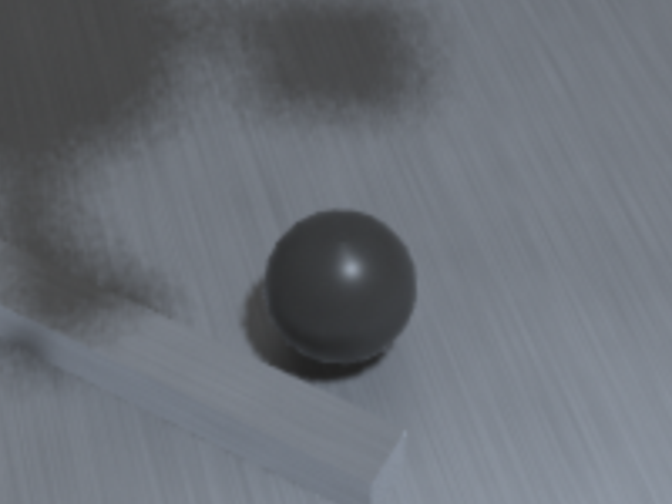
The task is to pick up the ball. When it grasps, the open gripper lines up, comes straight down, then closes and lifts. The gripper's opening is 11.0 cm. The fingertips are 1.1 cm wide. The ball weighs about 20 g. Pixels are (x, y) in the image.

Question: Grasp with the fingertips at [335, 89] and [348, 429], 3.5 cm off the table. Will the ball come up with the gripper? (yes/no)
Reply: no
